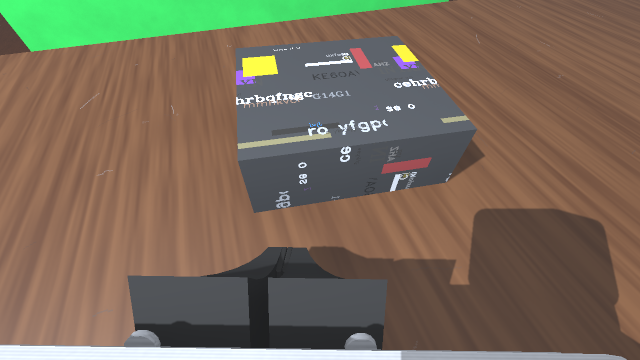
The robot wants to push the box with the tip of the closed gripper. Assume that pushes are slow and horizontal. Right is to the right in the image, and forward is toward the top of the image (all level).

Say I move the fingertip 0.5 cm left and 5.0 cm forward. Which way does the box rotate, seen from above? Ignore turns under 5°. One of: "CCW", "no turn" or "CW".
CW
